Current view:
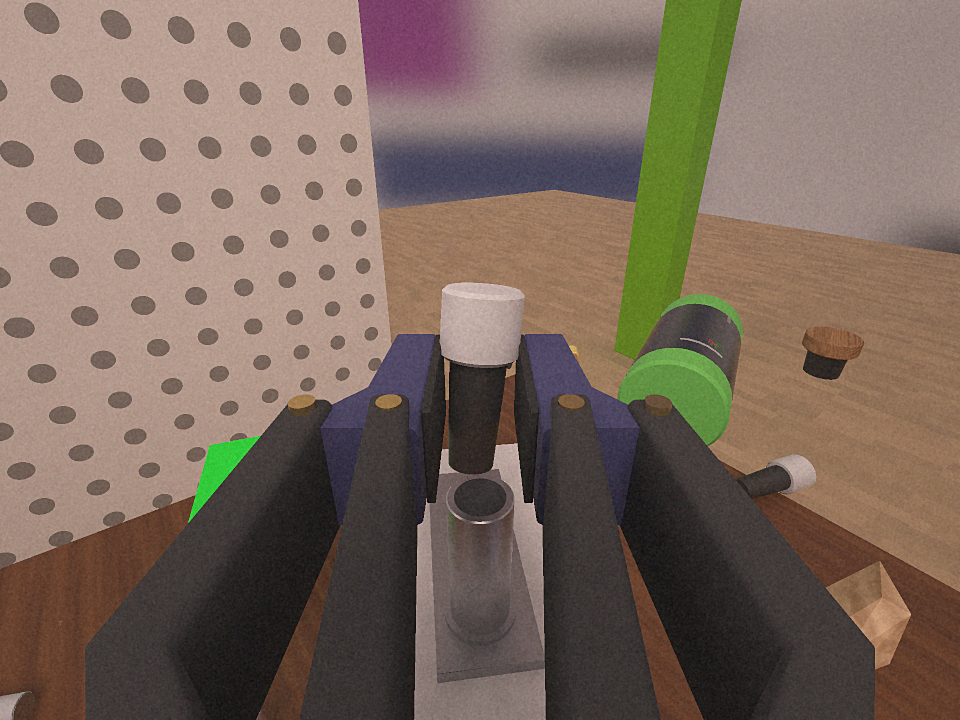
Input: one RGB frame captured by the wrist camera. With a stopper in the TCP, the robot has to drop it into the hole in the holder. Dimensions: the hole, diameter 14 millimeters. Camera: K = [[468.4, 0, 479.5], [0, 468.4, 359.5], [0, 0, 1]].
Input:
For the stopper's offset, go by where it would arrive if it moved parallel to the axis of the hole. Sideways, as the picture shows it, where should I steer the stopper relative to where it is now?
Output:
Further right
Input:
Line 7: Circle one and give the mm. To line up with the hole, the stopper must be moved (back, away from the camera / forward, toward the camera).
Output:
Forward, toward the camera, 1.3 mm
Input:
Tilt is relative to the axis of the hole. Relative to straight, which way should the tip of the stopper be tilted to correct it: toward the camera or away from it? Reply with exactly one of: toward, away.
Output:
away
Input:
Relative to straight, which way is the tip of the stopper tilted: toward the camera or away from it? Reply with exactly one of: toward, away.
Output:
toward
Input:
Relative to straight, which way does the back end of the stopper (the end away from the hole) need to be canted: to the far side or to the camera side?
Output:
Camera side
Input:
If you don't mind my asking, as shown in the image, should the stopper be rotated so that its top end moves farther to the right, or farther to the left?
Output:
Its top end should move 4° farther to the left.
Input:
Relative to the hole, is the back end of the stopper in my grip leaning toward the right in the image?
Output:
Yes
